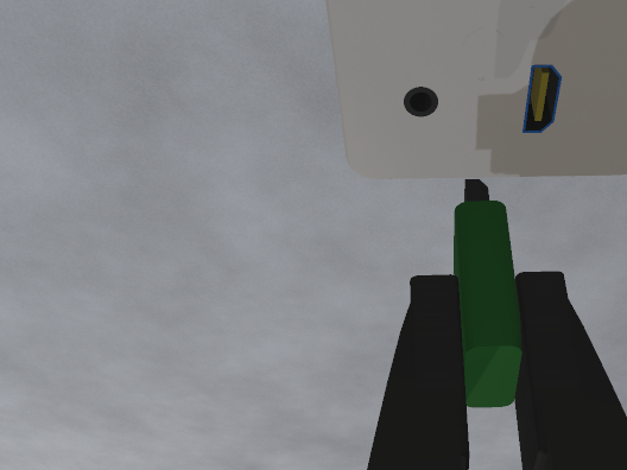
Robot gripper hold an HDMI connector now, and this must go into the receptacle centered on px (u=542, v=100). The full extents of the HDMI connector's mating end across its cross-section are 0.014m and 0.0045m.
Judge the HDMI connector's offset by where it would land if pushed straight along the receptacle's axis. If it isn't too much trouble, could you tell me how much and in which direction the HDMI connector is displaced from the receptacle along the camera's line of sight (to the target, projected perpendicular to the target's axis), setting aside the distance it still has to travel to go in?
7.3 mm away from the camera
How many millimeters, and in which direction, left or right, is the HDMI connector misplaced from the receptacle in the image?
16.0 mm, left
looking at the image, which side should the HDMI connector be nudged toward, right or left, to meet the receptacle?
right
